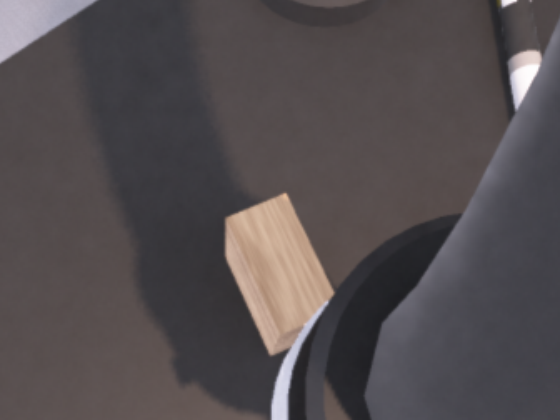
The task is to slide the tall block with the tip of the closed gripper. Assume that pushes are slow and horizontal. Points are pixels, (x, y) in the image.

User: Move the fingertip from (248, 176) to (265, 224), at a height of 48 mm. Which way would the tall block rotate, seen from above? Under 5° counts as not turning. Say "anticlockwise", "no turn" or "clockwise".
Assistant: no turn
